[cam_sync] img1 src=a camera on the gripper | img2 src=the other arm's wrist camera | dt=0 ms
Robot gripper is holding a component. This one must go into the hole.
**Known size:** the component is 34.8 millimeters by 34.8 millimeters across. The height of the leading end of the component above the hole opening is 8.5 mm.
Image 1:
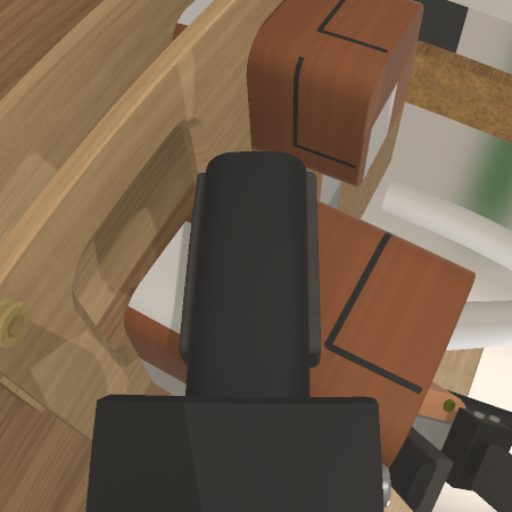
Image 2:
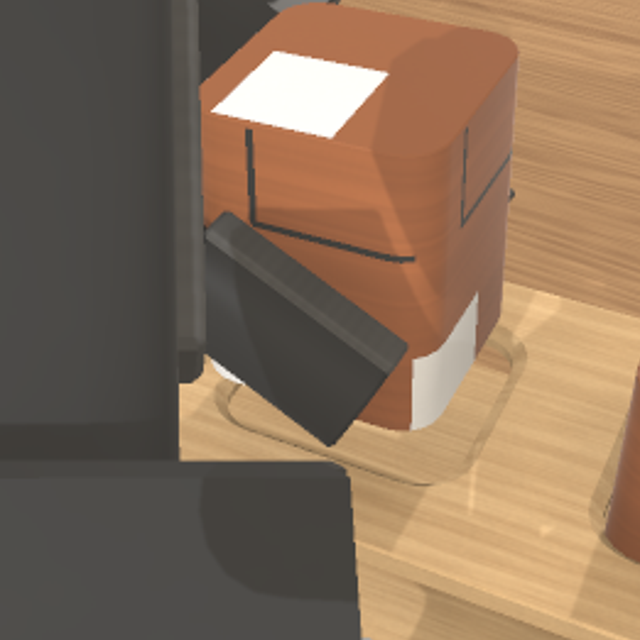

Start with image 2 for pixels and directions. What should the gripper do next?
Tilt the component's rear end 3° to the right, pivoting on its leading end. Move the component 3 mm to the right and 2 mm further from the camera. Then guide it straight in.
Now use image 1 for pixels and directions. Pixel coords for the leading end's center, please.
[193, 280]
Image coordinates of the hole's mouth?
[157, 248]
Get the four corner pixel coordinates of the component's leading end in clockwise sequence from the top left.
[238, 150], [245, 258], [158, 392], [115, 314]
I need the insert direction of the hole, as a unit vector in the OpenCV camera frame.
[-0.91, -0.39, 0.17]
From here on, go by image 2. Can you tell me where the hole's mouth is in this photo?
[372, 372]
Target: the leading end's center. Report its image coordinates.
[357, 334]
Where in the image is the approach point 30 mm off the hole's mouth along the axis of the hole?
[383, 207]
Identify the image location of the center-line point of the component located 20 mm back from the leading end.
[357, 221]
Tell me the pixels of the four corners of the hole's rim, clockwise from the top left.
[311, 277], [525, 339], [445, 487], [211, 407]
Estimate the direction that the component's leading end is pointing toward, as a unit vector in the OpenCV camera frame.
[0.07, 0.83, 0.55]
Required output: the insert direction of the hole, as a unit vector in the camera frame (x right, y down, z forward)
[0.03, 0.83, 0.56]
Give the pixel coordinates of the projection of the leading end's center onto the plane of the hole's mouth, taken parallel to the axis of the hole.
[355, 378]
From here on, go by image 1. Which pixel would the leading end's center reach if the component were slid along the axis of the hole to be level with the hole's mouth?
[154, 263]
